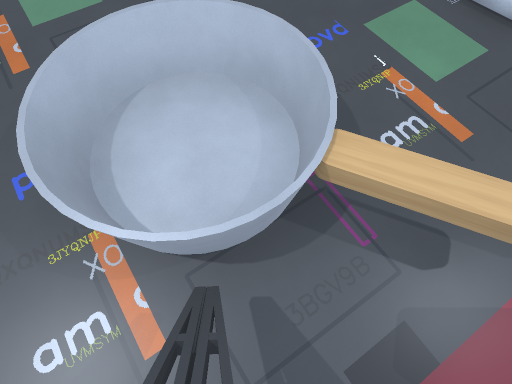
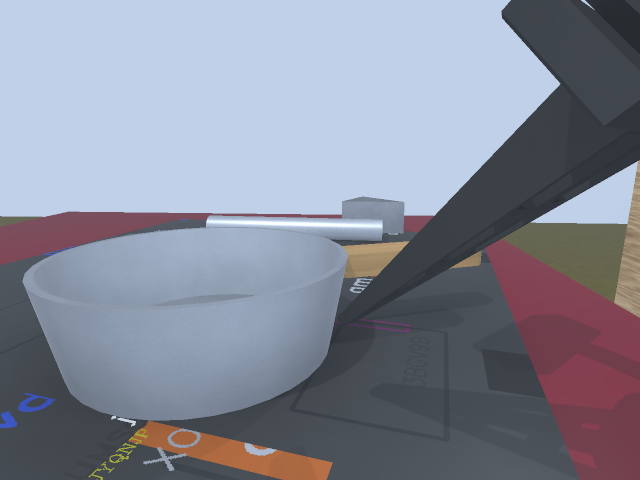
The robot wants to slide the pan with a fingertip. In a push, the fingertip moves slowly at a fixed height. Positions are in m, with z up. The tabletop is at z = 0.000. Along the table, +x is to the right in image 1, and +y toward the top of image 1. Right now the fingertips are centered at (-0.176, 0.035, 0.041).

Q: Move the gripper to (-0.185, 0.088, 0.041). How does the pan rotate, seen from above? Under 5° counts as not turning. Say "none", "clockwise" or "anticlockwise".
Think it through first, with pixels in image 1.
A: The push goes from (207, 290) to (197, 175).
In image 1, it goes mostly up.
The center of mass is at (201, 135). Projected to the push's height, it's at (194, 109).
The push's line passes through the center of mass.
Pushing up, through the center of mass, slides it with almost no turn.
Answer: none

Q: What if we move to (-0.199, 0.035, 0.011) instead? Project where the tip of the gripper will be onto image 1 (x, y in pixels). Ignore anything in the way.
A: (169, 302)

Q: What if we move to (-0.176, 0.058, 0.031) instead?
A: (213, 242)

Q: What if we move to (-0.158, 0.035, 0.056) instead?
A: (253, 282)

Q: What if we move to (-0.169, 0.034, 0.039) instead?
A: (225, 293)

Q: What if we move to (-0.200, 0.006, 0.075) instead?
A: (91, 380)

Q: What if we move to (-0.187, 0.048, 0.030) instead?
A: (189, 265)

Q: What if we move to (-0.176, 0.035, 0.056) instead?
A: (201, 282)
